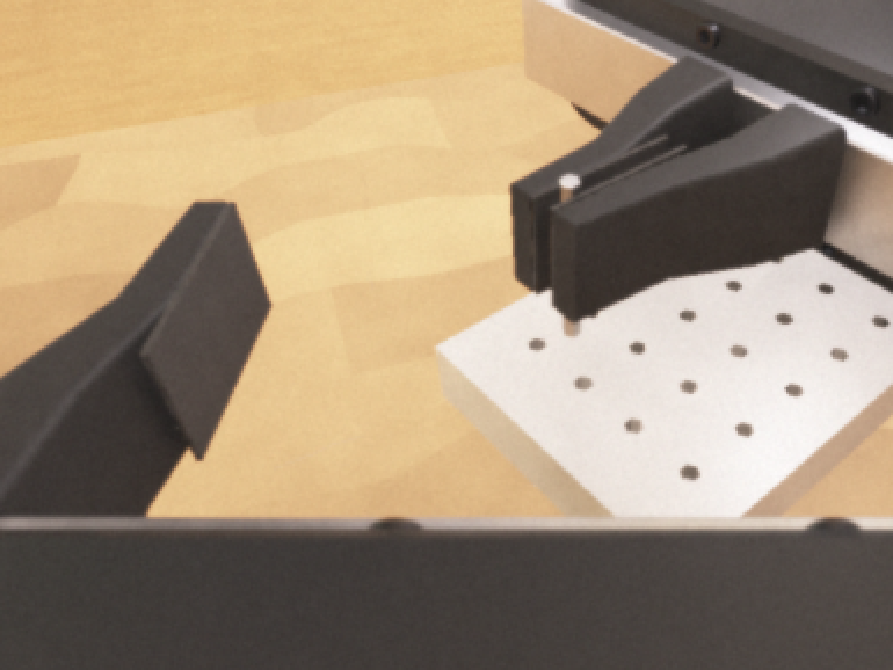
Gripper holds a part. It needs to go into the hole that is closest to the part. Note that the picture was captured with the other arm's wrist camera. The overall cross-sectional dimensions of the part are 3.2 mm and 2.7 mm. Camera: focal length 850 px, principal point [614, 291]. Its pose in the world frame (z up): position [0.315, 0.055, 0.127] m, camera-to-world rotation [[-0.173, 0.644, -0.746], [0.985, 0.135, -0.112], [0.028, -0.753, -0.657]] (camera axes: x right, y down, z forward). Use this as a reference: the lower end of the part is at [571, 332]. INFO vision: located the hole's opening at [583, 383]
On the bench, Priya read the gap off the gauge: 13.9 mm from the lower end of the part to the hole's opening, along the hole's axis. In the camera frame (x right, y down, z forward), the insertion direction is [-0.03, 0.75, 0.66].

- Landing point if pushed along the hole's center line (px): [572, 388]
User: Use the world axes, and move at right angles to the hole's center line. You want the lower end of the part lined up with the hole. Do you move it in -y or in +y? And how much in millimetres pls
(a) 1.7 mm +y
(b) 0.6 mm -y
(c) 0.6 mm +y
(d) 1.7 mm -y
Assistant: a
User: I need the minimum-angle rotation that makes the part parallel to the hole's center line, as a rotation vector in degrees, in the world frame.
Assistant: [0, -3, 0]
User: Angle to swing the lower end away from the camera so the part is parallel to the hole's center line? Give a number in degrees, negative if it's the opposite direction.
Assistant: -2
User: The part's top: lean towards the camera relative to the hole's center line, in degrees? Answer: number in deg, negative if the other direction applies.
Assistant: +2
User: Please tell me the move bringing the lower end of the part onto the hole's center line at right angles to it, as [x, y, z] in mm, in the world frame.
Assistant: [-1.6, 1.7, 0.0]
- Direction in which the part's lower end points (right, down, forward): [-0.02, 0.72, 0.69]
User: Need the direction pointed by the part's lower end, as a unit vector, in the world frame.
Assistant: [-0.04, 0.00, -1.00]
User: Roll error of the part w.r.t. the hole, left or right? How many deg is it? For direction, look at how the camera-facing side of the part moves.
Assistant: Hard to tell from this view: probably between 24 degrees left and 18 degrees right. A closer look or another angle would help.
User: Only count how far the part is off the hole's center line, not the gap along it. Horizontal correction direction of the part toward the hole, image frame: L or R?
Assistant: R
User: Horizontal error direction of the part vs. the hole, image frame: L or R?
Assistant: L
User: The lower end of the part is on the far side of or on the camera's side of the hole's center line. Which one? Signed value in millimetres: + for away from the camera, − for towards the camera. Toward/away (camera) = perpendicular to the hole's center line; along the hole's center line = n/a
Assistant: -1.2
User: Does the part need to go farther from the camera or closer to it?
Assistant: Farther from the camera, by 1.2 mm.
